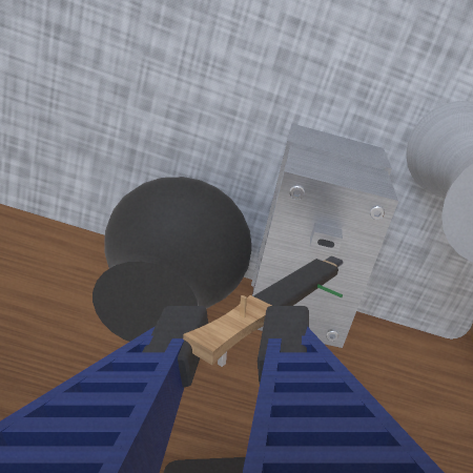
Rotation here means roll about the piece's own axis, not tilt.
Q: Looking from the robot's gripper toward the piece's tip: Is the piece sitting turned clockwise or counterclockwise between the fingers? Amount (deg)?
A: Clockwise, 9 degrees
